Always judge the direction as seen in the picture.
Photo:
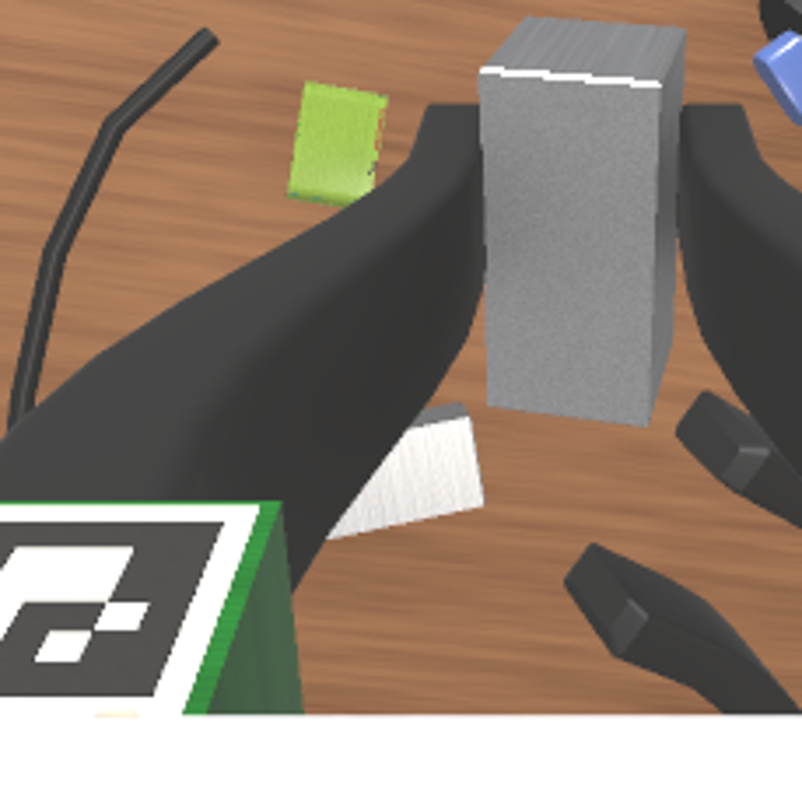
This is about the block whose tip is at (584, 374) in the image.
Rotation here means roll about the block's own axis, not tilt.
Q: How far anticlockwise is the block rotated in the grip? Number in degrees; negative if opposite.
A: -12
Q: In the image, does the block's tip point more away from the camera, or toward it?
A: Away
